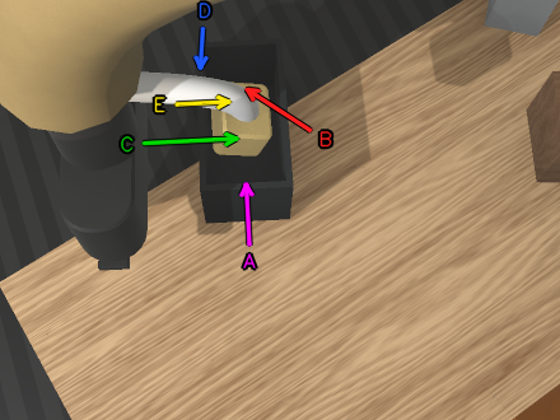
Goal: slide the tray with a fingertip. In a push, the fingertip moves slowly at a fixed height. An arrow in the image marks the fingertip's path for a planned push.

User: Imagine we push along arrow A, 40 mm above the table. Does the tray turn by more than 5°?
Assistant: No.
